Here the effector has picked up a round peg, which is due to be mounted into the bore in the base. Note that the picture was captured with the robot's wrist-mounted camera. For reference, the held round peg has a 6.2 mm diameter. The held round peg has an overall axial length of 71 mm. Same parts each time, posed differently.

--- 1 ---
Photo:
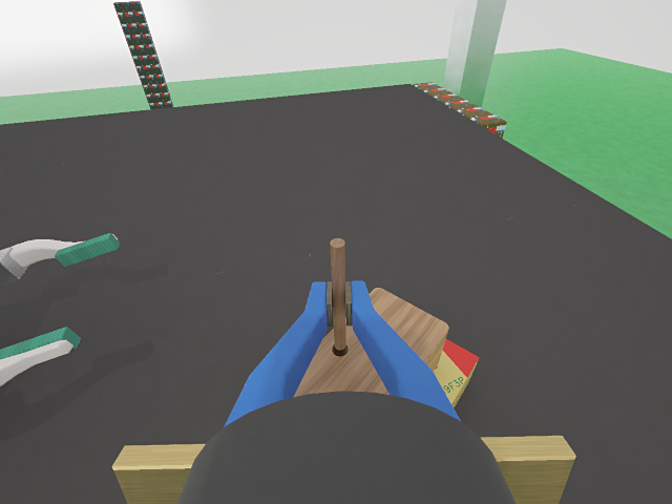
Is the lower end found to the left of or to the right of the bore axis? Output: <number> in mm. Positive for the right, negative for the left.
0.2
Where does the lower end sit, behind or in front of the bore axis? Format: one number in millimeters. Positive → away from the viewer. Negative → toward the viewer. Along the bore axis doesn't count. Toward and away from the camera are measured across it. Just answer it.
2.6
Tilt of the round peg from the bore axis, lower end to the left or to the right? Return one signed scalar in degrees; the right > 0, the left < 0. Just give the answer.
0

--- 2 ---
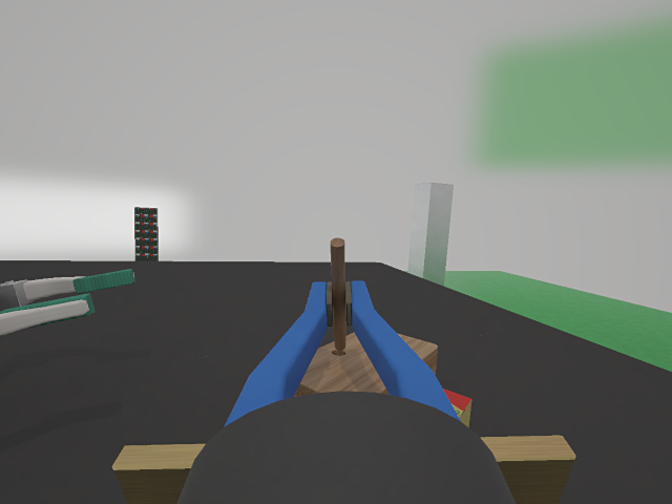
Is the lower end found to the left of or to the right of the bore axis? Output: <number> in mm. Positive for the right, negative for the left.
0.5
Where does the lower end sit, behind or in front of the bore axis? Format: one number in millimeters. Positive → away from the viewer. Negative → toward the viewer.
-5.6
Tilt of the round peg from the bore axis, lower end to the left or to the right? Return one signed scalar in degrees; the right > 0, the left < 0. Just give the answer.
3

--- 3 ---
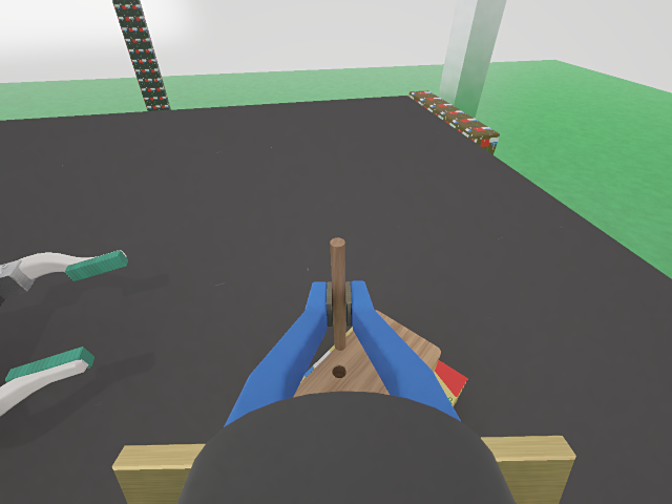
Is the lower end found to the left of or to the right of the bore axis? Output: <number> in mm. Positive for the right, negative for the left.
-0.2
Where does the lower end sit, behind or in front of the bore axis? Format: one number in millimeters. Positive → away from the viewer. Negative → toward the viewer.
3.1
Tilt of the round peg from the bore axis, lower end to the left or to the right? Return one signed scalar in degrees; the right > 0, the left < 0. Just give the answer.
2

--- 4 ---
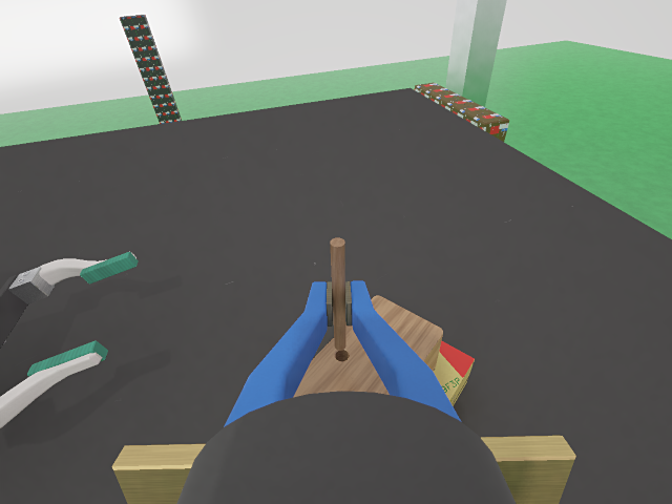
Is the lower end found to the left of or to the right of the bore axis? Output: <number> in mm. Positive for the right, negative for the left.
-0.5
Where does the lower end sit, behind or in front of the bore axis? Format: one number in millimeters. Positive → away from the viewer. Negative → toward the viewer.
-5.0
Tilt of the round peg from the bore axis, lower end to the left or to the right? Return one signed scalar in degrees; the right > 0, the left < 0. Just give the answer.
-2

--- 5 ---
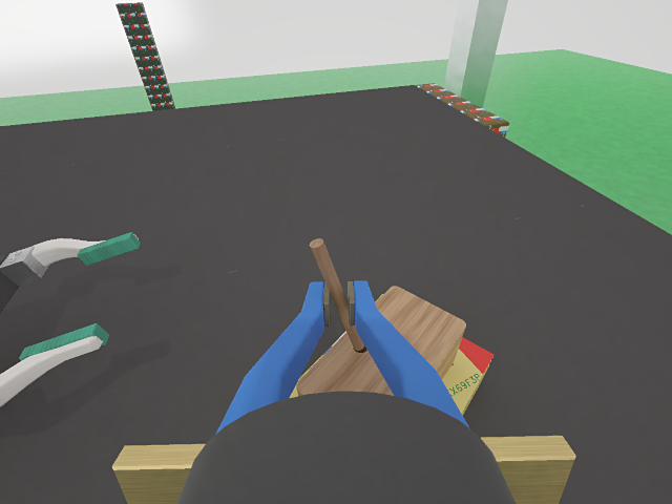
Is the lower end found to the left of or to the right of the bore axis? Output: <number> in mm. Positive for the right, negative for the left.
-0.9
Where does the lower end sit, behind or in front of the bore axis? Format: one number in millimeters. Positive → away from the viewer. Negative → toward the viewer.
-2.5
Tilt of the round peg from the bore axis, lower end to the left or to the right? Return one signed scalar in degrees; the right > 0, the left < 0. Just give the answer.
15

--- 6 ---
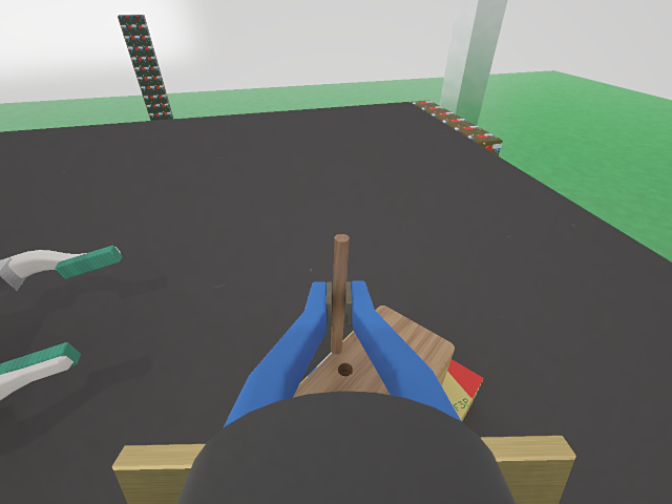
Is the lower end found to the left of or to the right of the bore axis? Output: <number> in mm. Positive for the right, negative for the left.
-4.8
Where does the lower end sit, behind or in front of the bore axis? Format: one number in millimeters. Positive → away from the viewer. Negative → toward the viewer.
7.2
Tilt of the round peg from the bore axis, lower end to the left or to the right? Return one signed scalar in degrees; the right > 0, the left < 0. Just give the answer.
-2

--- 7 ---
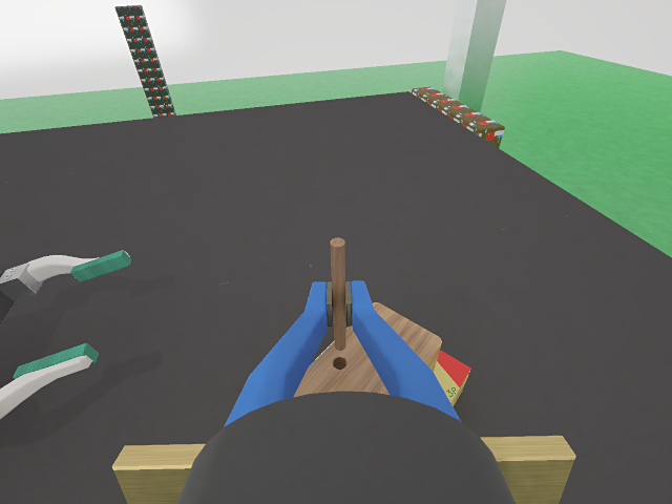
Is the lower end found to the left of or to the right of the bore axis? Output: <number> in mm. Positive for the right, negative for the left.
0.5
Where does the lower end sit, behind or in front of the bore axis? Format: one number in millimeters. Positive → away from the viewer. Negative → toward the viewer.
-0.5
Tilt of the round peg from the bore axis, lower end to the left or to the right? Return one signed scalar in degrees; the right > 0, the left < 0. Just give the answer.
0

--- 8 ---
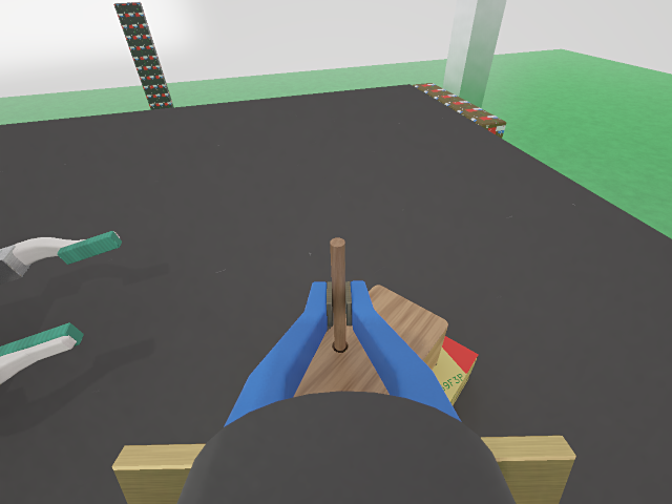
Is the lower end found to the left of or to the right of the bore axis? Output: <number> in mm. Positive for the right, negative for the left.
0.0
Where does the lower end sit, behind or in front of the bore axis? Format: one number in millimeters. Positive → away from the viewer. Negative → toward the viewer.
0.0
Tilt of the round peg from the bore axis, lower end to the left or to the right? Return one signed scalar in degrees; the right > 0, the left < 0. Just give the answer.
0
